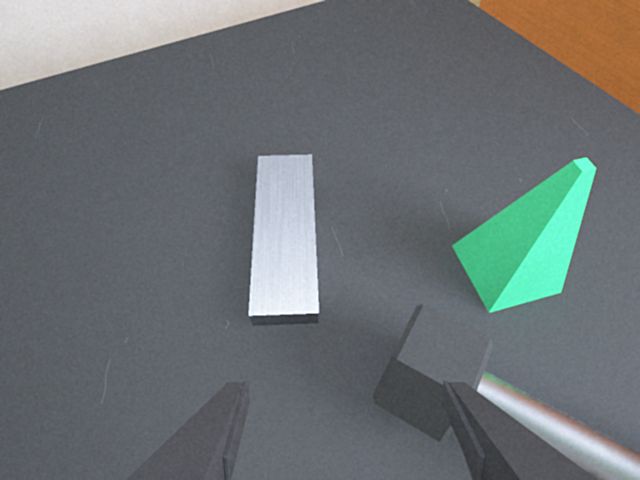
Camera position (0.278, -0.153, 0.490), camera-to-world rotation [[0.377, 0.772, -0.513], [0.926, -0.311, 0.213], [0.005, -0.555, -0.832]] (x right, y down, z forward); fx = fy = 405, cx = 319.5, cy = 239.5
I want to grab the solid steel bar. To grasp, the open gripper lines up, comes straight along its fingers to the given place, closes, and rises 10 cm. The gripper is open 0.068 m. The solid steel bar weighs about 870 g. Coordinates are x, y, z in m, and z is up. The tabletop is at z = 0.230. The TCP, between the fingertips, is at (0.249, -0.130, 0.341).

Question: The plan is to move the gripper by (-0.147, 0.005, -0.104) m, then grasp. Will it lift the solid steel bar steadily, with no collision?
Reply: No.
